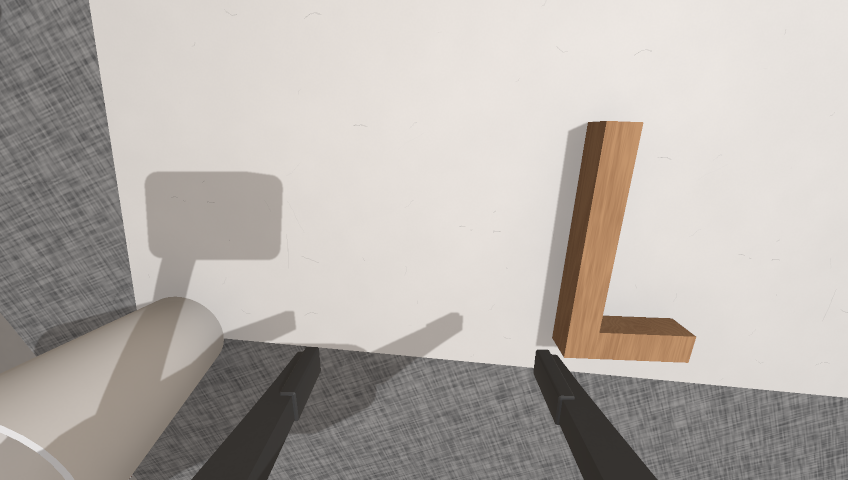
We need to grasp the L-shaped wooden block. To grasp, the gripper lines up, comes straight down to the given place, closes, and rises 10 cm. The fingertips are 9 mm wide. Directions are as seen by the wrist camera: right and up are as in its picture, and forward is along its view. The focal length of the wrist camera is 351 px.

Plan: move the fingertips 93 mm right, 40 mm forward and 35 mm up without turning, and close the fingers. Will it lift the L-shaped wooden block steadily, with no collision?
Yes

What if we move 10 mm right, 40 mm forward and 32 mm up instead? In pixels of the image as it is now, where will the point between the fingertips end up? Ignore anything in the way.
(445, 273)

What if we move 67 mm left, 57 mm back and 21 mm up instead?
(154, 354)

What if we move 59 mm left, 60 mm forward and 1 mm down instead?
(323, 326)

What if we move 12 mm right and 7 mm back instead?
(458, 367)
